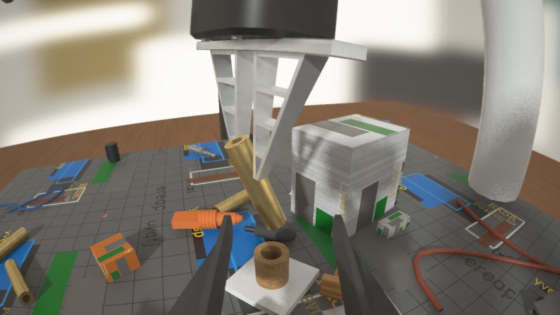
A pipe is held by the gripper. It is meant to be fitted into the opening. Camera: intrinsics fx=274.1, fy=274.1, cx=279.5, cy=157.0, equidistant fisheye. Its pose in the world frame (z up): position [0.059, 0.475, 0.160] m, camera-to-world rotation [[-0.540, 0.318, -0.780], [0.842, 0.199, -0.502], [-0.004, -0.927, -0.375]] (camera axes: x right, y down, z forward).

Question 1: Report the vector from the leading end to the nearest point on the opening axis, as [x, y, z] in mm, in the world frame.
[3.7, -1.1, 0.0]
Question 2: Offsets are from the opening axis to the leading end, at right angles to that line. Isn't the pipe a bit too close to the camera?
No
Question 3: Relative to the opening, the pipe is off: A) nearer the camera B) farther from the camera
B
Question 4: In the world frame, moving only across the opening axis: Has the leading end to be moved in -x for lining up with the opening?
No
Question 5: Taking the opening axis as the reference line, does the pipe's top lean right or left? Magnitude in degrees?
Left, 20 deg
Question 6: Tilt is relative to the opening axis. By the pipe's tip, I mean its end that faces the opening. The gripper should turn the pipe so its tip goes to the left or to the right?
So the tip goes to the left.
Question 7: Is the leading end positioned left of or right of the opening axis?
Right
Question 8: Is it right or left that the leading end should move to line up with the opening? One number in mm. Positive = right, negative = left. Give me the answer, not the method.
-3.0
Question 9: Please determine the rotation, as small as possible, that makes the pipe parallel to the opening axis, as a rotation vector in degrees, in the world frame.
[-15, -13, 0]
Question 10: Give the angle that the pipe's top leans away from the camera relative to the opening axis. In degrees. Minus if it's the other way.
-2
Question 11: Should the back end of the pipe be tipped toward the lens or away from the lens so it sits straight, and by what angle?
Away from the lens, 2°
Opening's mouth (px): (271, 252)
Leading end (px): (275, 222)
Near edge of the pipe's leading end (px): (275, 229)
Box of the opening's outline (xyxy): [260, 245, 282, 259]
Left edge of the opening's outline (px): (260, 252)
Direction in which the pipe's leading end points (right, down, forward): [0.35, 0.85, 0.40]
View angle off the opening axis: 48 deg
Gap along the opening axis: 23.9 mm
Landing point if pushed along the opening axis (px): (275, 250)
